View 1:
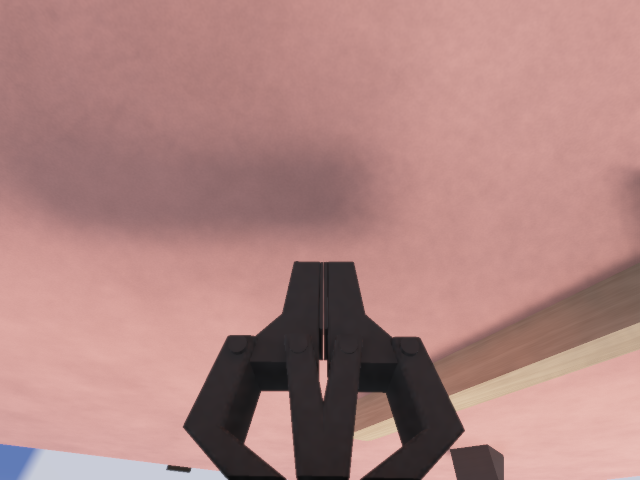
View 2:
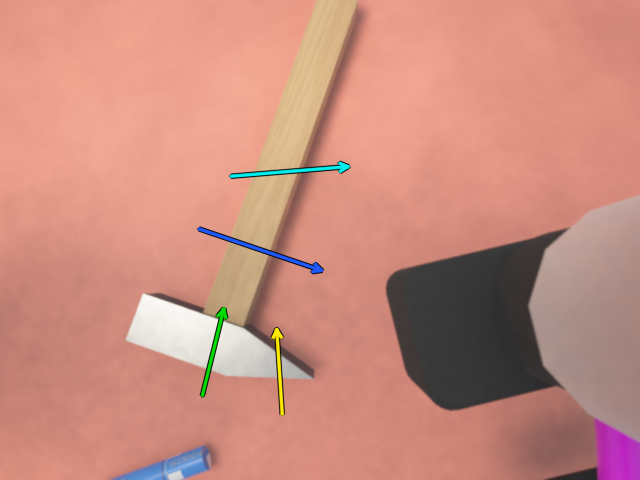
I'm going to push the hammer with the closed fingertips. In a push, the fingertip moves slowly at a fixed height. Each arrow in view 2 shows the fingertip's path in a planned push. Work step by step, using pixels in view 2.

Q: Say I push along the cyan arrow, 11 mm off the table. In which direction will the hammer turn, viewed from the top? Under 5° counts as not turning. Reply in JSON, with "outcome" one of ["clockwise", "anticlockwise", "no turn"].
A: Center of mass: (221, 315)
Path: (231, 176) to (347, 166)
Looking along the push, its line passes 97 mm left of the center of mass.
Pushing on the left turns it clockwise.
Answer: {"outcome": "clockwise"}
